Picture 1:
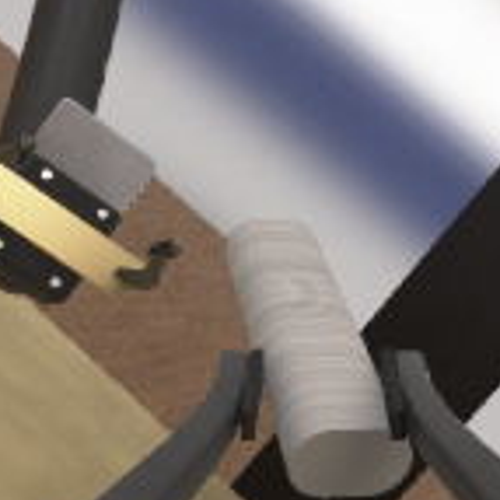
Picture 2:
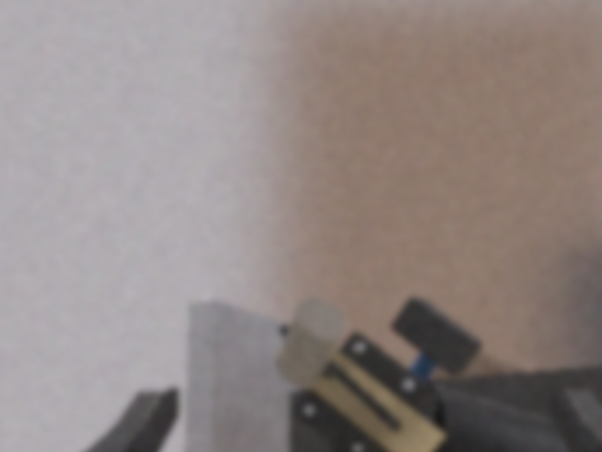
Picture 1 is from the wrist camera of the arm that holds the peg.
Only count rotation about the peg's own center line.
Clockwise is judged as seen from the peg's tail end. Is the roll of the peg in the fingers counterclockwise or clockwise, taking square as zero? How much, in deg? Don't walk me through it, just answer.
clockwise, 9°
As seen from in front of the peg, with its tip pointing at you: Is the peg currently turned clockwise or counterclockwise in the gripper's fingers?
counterclockwise
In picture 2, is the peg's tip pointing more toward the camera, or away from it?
toward
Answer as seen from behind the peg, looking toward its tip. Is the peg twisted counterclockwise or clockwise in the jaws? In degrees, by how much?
clockwise, 9°
